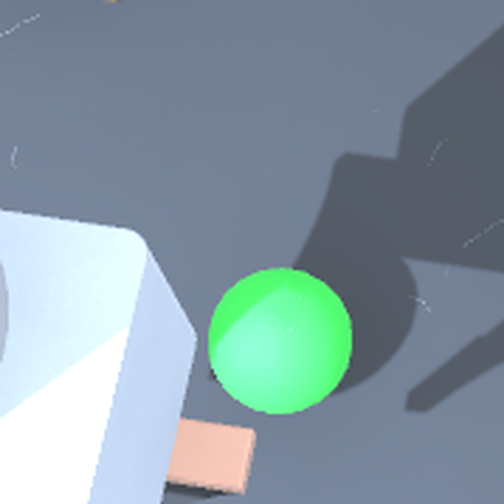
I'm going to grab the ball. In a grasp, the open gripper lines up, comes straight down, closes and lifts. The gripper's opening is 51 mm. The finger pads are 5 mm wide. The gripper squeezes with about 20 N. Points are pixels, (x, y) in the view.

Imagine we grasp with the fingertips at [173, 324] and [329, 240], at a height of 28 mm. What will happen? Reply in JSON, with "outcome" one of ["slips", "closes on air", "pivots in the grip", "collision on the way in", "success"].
{"outcome": "slips"}
